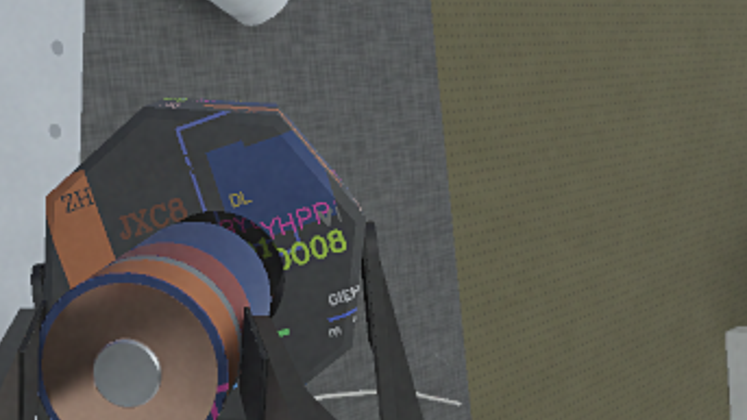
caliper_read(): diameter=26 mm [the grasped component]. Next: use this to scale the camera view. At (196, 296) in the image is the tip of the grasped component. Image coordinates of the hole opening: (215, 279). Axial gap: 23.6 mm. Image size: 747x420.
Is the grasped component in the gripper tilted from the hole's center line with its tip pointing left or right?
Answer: right

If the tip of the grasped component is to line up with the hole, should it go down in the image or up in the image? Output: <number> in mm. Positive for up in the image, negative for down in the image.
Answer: -2

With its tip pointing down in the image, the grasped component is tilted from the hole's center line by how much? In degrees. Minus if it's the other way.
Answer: +1

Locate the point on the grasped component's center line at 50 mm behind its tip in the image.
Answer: (128, 372)

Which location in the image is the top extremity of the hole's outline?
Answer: (216, 210)

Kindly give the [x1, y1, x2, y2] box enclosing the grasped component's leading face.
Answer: [123, 221, 270, 367]

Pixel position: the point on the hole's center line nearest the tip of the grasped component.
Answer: (208, 306)

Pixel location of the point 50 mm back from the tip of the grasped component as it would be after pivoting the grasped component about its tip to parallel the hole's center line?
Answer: (170, 378)

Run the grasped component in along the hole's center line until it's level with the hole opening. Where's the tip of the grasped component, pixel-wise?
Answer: (204, 270)

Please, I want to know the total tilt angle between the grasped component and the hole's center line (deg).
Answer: 6°
